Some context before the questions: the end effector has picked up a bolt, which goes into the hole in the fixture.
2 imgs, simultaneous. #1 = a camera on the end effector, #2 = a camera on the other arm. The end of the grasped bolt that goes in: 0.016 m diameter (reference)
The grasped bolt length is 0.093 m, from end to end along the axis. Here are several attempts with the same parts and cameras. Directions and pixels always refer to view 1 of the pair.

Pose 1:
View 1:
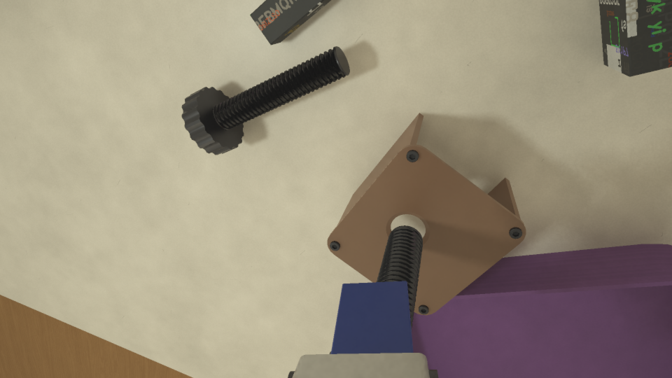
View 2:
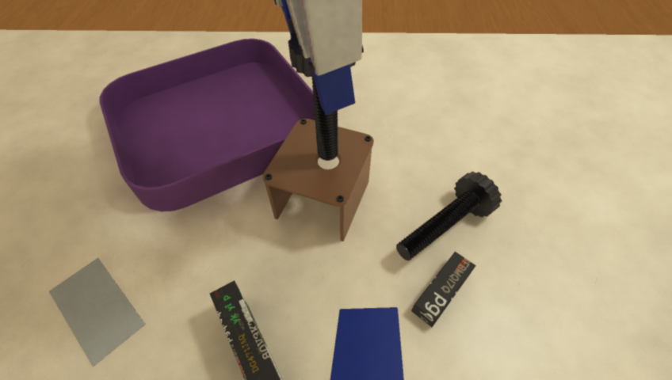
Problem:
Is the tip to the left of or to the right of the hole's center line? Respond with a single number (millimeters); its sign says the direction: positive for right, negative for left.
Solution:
0.0
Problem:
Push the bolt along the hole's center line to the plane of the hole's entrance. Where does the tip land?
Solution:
[407, 230]

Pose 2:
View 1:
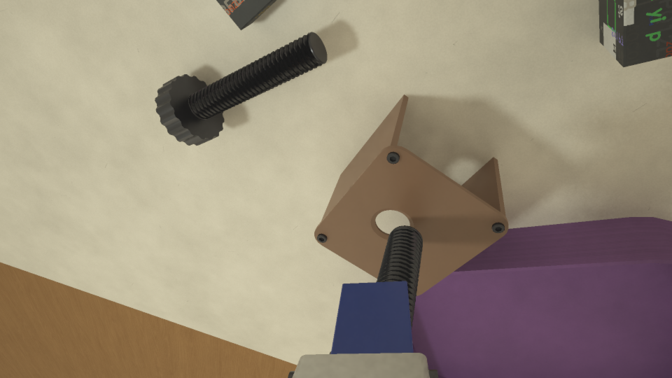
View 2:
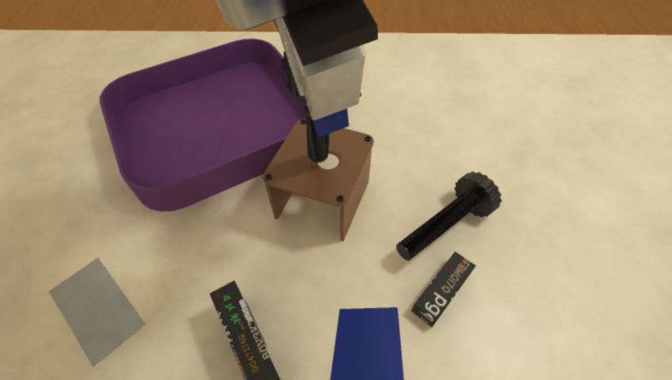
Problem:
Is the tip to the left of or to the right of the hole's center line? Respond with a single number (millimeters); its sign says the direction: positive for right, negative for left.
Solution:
7.5
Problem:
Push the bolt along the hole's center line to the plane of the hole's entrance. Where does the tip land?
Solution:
[407, 227]

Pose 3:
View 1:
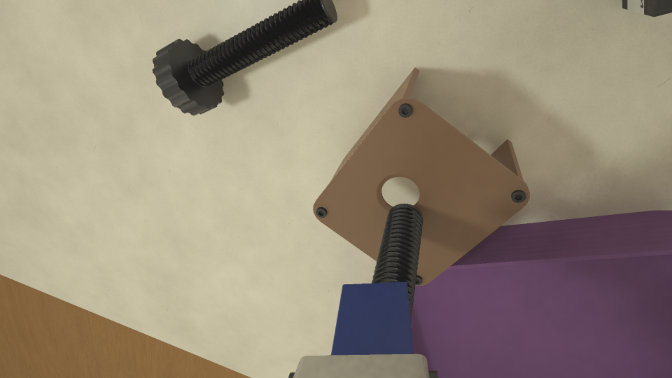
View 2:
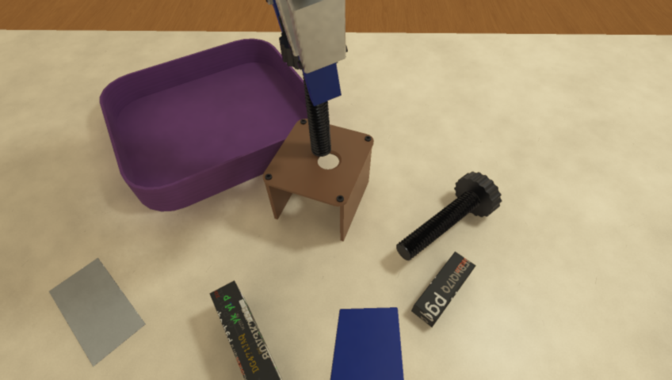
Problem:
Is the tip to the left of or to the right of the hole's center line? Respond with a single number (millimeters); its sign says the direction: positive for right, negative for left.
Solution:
4.4
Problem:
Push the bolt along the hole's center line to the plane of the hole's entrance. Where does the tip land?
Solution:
[405, 216]

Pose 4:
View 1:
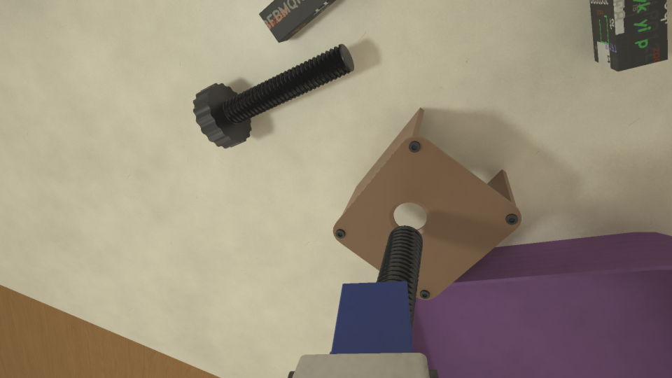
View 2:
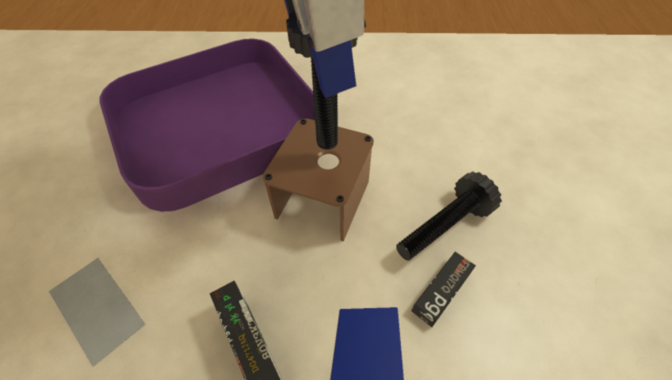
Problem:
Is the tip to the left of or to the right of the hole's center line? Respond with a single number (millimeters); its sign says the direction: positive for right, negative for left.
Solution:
0.1
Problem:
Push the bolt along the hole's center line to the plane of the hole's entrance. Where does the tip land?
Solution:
[409, 218]
